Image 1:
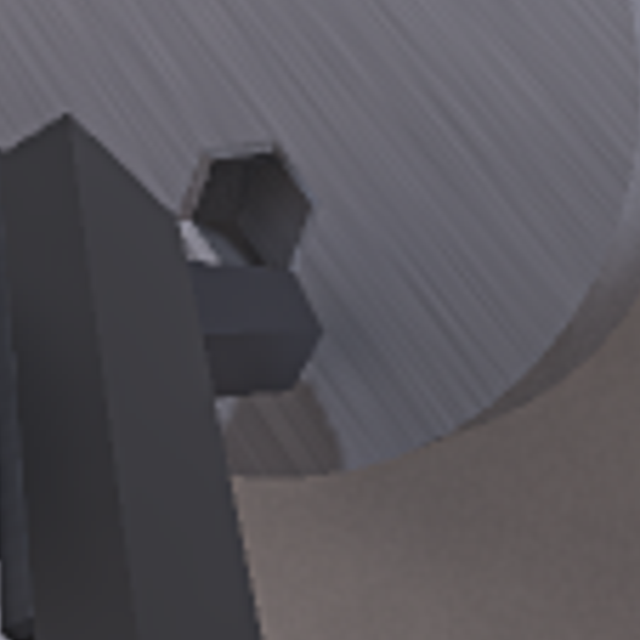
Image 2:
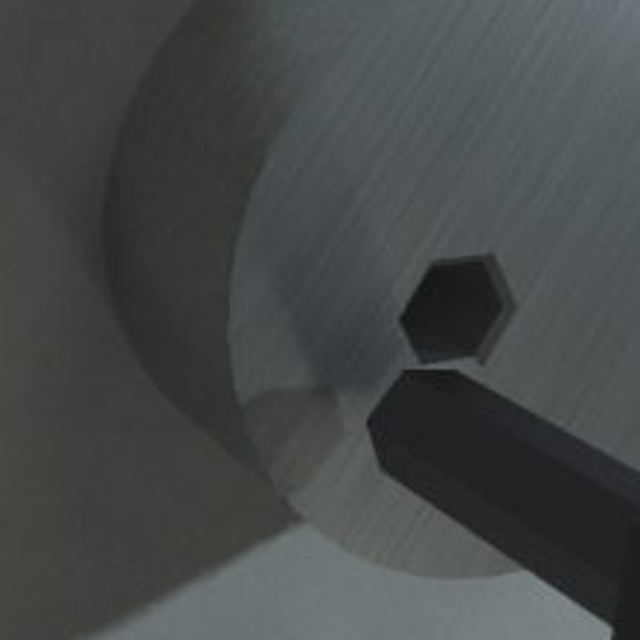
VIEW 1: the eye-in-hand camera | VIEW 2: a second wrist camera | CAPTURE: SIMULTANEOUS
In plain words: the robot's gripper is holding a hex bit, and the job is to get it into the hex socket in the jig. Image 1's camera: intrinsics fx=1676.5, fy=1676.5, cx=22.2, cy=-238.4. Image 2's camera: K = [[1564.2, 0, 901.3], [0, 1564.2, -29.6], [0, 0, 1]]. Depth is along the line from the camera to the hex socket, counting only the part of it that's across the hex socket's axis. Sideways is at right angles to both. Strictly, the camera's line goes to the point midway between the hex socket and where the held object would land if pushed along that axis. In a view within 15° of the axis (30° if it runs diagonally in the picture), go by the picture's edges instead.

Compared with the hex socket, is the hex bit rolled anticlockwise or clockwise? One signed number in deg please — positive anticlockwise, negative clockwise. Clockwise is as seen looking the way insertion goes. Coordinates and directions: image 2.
-9
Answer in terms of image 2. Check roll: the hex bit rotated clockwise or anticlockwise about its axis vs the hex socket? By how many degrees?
clockwise, 9°
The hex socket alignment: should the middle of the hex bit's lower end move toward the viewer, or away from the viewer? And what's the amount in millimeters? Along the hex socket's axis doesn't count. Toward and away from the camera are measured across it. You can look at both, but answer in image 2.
away, 1.7 mm
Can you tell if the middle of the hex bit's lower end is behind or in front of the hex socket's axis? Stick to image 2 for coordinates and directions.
in front
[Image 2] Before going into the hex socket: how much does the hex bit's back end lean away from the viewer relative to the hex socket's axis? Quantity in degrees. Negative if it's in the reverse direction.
1
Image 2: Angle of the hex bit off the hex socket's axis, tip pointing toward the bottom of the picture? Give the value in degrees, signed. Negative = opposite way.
2
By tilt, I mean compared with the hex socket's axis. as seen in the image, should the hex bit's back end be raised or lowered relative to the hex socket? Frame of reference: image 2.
it should be lowered.
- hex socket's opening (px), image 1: [246, 212]
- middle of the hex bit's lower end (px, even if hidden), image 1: [263, 327]
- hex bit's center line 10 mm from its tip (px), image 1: [213, 327]
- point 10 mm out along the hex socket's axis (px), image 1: [199, 209]
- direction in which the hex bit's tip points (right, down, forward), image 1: [0.45, 0.29, 0.84]
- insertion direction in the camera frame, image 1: [0.46, 0.25, 0.85]
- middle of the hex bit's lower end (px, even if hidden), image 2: [414, 416]
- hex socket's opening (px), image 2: [457, 315]
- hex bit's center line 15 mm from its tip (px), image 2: [517, 479]
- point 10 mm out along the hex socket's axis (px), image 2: [518, 350]
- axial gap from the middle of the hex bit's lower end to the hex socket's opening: 5.5 mm
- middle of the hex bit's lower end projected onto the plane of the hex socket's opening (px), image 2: [382, 394]
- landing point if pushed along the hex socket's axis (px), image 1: [288, 325]
